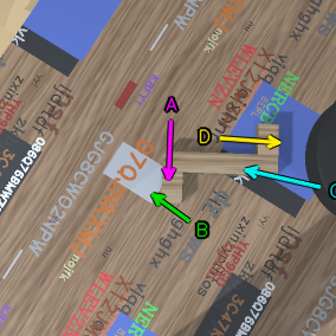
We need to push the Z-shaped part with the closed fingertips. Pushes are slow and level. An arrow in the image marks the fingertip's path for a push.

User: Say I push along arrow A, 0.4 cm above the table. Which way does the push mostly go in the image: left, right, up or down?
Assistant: down

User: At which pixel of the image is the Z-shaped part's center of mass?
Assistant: [219, 164]

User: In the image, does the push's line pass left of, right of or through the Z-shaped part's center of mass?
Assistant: Left of it

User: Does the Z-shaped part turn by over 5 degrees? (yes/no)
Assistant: yes
